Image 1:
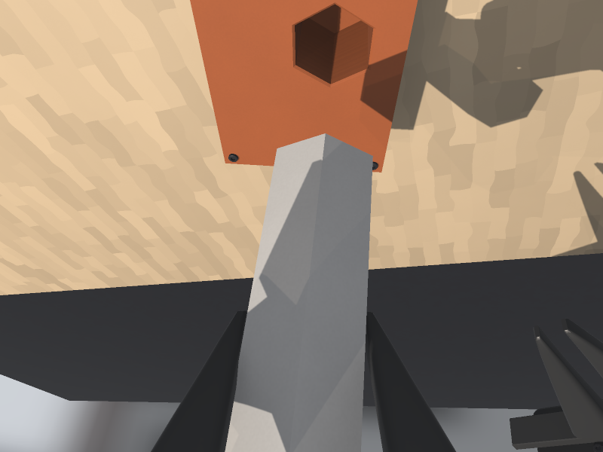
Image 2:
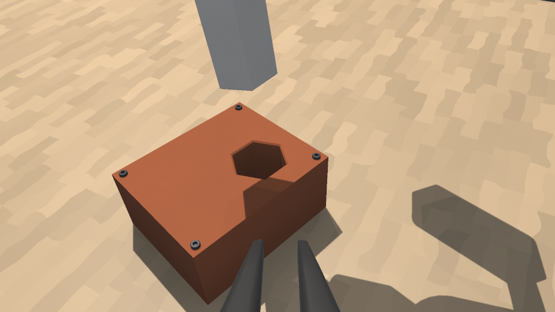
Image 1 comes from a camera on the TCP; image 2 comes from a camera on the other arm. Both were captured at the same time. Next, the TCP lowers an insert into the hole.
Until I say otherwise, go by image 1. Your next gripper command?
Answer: Tilt the insert's back end 6 deg towards the camera, pivoting on its leading end. Move the insert 3.0 mm towards the camera. Then guide it straight in.
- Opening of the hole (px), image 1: [332, 48]
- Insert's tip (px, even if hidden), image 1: [324, 166]
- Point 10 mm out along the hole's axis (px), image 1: [331, 62]
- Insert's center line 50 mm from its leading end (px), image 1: [308, 305]
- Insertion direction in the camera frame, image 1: [0.09, -0.81, 0.58]
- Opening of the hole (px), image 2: [258, 158]
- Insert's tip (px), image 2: [246, 73]
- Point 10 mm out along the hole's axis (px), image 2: [257, 147]
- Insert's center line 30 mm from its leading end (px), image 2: [234, 22]
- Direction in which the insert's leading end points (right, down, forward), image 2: [0.14, 0.69, 0.71]
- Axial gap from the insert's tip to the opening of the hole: 65.2 mm
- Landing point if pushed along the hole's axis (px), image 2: [255, 161]
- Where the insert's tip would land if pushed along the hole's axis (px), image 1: [332, 55]
